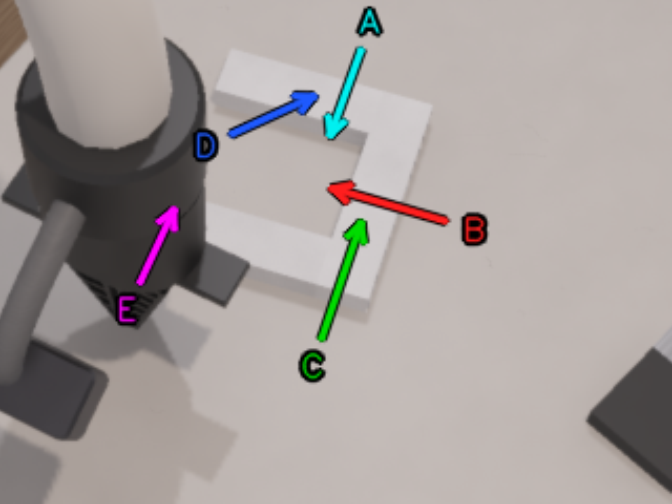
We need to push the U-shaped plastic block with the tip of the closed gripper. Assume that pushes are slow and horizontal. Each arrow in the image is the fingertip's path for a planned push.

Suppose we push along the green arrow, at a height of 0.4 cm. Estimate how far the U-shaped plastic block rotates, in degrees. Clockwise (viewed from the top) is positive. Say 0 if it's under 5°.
-15

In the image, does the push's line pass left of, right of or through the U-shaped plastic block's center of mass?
Right of it

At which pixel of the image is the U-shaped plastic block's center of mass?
(314, 182)

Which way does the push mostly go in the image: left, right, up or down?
up

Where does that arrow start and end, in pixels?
From (321, 338) to (361, 223)
